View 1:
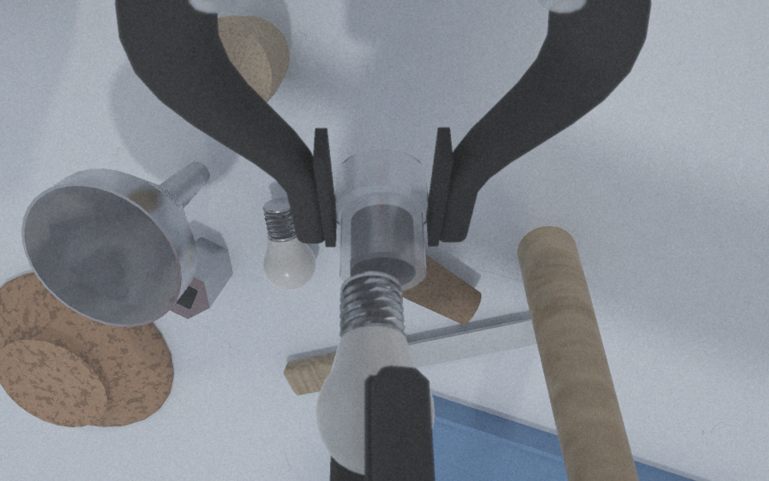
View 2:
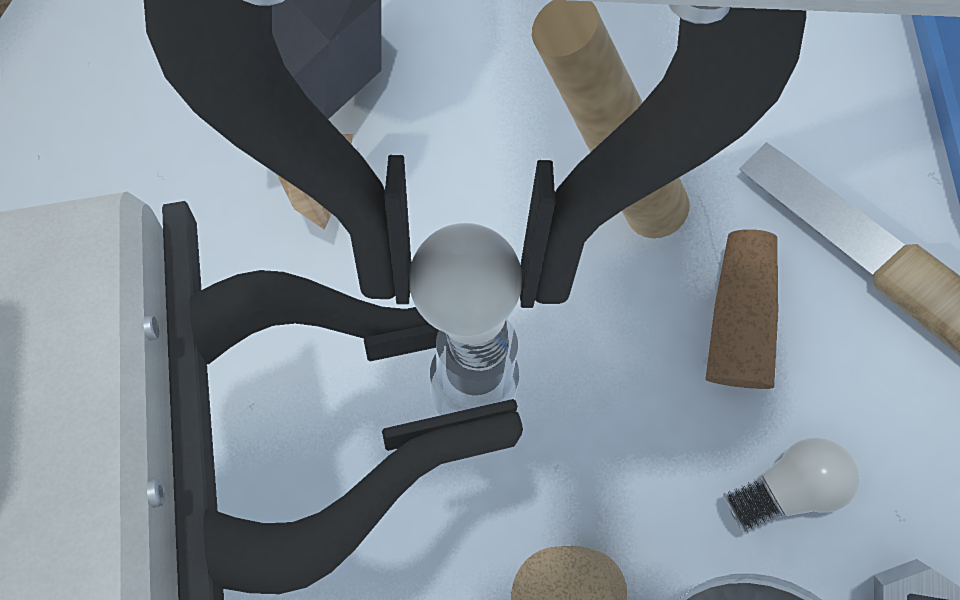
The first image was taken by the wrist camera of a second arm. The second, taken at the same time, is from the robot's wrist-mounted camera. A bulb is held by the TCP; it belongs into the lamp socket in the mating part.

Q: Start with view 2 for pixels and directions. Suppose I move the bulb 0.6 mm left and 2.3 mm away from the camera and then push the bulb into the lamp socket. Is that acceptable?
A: No. Tilt the bulb's back end 8 degrees right, pivoting on its leading end. Then make that move, and push it straight in.
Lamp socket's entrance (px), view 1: [382, 273]
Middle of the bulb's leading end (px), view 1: [370, 288]
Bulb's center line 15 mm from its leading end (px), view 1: [373, 358]
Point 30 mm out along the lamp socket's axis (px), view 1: [385, 433]
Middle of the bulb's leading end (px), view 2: [480, 345]
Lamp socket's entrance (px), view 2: [477, 342]
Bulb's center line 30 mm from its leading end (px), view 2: [461, 261]
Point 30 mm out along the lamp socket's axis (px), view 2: [484, 259]
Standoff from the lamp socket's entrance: 3.1 mm
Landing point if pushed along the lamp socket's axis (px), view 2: [479, 352]
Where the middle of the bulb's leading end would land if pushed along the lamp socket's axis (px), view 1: [370, 273]
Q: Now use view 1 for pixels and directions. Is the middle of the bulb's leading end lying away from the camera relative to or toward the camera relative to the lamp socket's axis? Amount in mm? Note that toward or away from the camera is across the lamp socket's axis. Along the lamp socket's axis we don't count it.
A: Toward, 0.1 mm
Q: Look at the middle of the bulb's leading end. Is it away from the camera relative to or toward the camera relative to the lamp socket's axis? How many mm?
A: Toward, 0.1 mm
